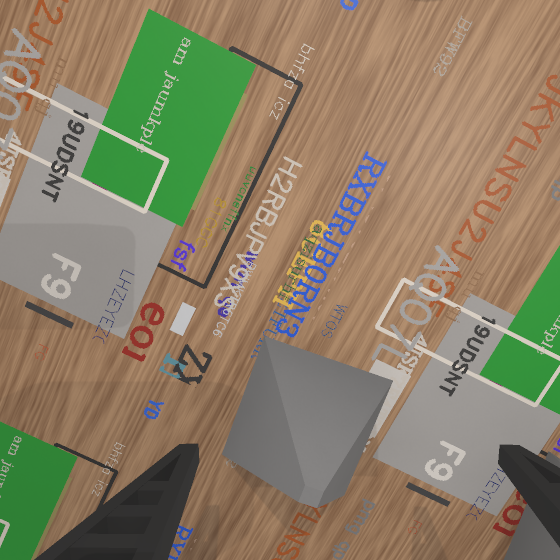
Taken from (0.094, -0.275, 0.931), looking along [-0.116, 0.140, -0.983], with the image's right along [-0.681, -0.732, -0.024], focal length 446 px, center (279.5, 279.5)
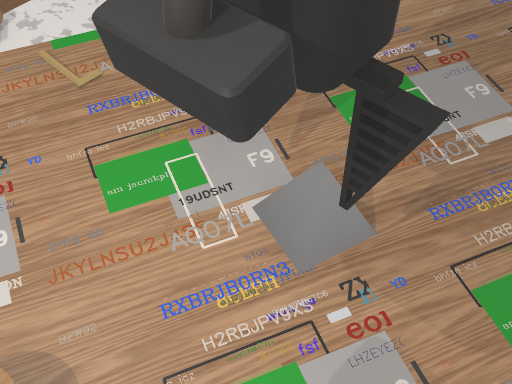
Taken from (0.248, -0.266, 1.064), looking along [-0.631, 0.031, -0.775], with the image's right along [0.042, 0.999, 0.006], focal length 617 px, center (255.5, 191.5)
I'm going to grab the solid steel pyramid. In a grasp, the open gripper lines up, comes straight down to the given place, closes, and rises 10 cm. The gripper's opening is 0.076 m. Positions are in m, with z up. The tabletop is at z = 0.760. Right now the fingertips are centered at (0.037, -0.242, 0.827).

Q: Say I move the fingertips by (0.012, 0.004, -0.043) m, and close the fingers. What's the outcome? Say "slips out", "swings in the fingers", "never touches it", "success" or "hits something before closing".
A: never touches it
